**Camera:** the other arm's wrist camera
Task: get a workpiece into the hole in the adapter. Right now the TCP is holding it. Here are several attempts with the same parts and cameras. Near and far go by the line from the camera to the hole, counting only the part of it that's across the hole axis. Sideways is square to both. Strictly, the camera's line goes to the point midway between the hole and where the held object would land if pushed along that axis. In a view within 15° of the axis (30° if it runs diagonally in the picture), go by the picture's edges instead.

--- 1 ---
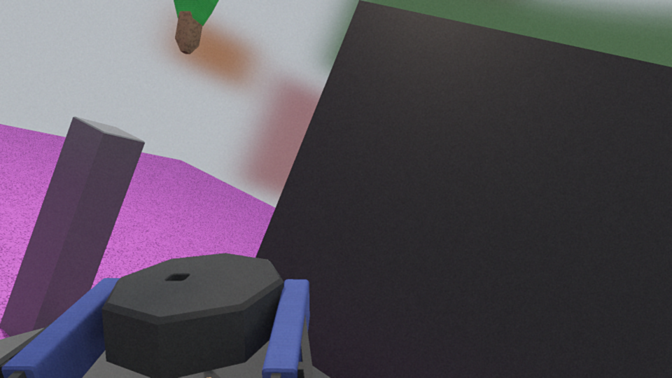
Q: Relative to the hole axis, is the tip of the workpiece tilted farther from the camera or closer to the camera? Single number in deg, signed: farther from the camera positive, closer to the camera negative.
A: -4
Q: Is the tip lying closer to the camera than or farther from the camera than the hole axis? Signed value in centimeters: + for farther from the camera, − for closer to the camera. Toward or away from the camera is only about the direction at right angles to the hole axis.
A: 0.30
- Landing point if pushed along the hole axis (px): [195, 271]

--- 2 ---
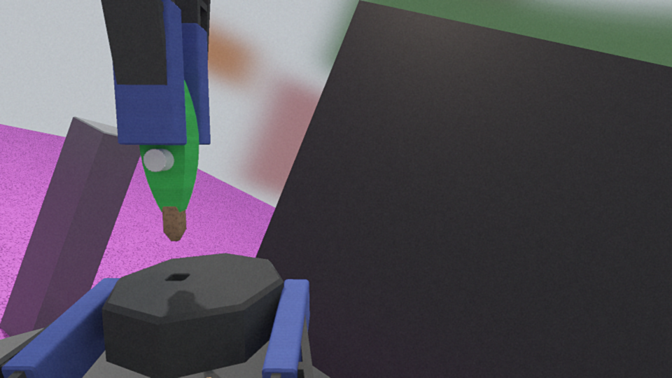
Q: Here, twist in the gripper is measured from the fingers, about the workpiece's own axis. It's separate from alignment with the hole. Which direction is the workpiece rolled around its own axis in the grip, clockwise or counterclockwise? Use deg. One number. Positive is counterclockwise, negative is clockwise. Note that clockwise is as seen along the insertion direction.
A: 0
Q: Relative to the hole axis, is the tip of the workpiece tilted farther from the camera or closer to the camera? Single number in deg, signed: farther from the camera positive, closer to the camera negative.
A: 0
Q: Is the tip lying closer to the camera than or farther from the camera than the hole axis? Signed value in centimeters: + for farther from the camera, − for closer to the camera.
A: 0.00
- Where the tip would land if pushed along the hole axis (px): [177, 277]

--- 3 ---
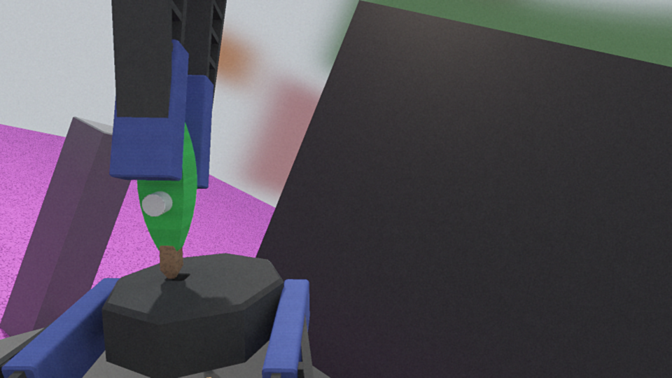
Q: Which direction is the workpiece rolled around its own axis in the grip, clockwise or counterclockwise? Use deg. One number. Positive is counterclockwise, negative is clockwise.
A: 1
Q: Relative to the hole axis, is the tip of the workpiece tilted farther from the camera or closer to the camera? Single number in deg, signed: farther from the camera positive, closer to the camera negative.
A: 4
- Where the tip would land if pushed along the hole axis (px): [172, 277]

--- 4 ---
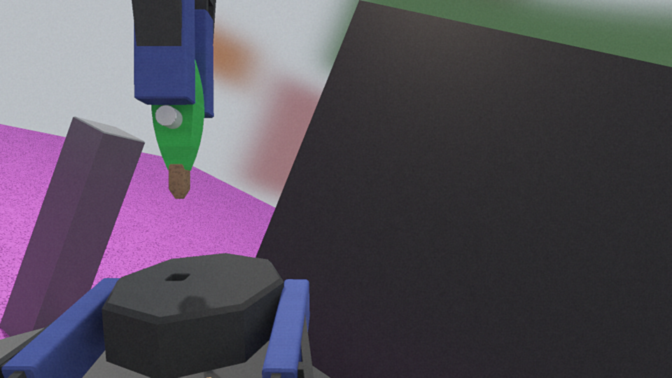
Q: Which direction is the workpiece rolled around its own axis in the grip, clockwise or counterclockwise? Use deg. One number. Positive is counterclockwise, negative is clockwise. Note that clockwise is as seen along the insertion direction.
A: 0
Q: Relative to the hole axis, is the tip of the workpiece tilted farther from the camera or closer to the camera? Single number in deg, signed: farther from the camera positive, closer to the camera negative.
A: -8
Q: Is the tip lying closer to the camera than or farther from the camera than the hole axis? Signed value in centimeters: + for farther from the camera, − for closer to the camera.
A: 0.72
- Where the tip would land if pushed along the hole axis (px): [183, 268]

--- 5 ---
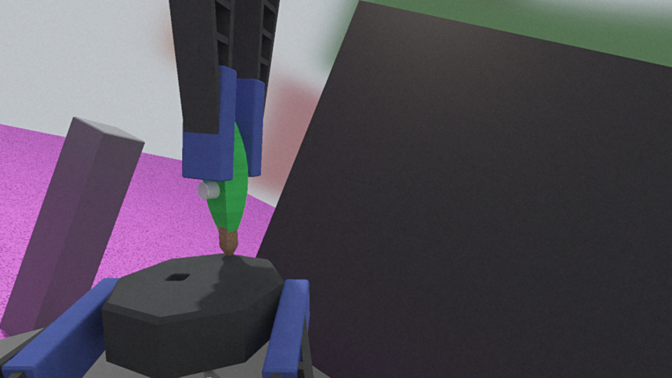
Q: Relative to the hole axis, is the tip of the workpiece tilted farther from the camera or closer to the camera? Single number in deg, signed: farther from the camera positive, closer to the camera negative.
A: -2
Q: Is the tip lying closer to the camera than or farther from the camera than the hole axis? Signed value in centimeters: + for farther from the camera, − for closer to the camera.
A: 1.68
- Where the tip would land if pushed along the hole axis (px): [229, 255]

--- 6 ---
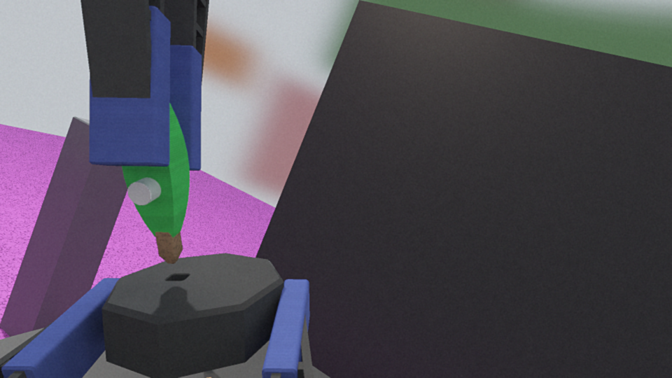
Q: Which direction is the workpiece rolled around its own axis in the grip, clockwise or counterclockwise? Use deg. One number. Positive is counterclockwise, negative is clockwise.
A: -6
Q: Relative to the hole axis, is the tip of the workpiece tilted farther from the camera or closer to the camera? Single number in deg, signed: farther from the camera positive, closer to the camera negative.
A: 10
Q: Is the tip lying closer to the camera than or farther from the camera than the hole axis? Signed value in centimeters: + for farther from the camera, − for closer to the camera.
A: -0.23
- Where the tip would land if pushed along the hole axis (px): [173, 280]

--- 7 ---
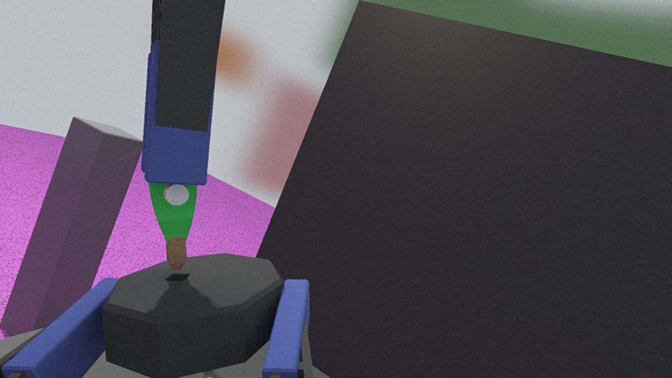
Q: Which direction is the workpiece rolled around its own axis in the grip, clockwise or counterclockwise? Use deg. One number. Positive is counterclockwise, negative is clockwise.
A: 0
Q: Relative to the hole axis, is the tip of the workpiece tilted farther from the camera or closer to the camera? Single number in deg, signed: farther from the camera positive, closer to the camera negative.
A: 0
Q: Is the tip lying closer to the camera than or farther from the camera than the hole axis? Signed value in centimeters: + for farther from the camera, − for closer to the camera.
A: 0.19
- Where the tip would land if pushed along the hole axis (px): [177, 275]

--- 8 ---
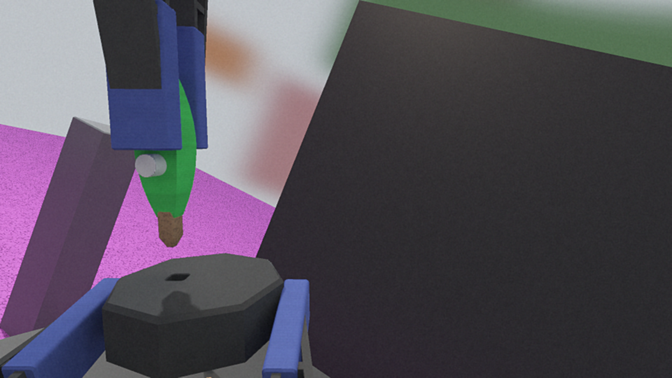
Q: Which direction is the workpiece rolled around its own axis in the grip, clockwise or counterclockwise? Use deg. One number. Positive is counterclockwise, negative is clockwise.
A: -8
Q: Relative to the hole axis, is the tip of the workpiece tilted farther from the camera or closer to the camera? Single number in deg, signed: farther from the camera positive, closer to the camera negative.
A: 0
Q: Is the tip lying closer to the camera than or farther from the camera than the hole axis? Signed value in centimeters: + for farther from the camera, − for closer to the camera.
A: -0.13
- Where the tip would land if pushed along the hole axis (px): [173, 279]
